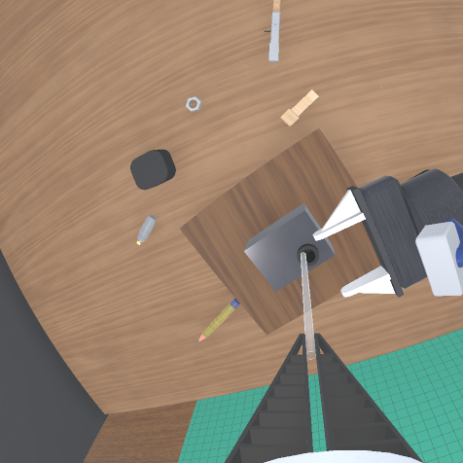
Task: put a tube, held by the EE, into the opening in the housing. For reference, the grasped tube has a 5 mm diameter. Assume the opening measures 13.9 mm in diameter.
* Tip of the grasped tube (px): [303, 254]
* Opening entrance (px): [308, 256]
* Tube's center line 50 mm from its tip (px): [304, 276]
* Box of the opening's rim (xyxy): [300, 249, 315, 263]
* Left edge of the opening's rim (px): [300, 256]
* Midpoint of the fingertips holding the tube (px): [309, 338]
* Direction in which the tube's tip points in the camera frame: [0.01, -0.42, 0.91]

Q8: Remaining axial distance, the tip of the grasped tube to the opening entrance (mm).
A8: Can't tell exactly from this far: roughly 0 to 29 mm. A closer look would settle it.
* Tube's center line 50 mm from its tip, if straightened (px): [304, 276]
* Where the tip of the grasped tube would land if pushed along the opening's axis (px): [302, 250]

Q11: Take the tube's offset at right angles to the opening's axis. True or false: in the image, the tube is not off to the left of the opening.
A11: False

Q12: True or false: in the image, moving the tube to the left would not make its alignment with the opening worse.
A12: False

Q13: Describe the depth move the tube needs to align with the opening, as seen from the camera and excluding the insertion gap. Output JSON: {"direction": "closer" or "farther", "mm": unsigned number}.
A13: {"direction": "farther", "mm": 5.8}

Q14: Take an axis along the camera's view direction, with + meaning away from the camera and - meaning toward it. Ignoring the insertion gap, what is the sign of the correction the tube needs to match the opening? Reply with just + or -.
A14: +
